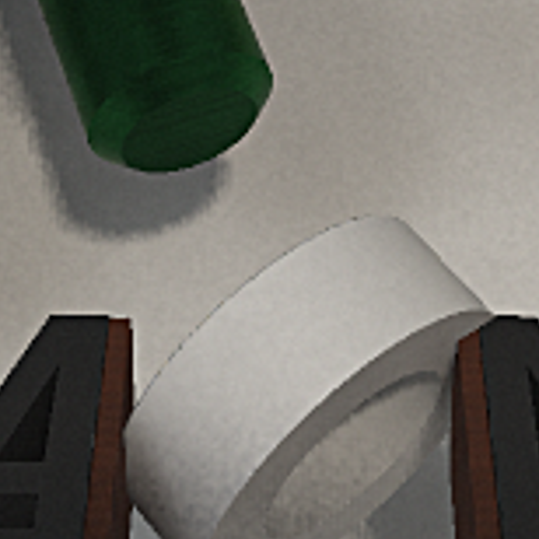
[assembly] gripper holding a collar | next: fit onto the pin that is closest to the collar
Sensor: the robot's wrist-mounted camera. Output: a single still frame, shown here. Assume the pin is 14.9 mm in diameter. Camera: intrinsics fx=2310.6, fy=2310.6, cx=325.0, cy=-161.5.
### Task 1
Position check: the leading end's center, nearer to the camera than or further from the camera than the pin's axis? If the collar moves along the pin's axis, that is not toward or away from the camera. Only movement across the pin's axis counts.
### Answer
Nearer

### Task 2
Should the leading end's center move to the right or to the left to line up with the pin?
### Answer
Right

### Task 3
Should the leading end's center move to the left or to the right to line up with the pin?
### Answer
Right

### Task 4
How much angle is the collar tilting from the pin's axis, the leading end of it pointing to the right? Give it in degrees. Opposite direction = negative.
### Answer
-19.3

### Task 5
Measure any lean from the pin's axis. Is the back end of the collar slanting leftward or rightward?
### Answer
It slants rightward.

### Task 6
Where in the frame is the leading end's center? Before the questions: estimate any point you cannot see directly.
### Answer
[266, 355]

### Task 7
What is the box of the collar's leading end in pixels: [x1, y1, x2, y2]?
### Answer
[112, 212, 410, 494]

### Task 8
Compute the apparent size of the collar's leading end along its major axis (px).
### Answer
389 px

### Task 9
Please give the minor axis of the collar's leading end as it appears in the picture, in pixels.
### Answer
132 px

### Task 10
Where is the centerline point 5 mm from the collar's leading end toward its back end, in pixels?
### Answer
[312, 407]

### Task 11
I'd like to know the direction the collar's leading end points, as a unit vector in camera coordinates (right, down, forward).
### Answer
[-0.64, -0.61, 0.47]

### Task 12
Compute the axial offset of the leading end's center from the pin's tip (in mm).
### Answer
20.4 mm

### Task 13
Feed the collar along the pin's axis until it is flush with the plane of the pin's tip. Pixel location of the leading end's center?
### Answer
[174, 116]
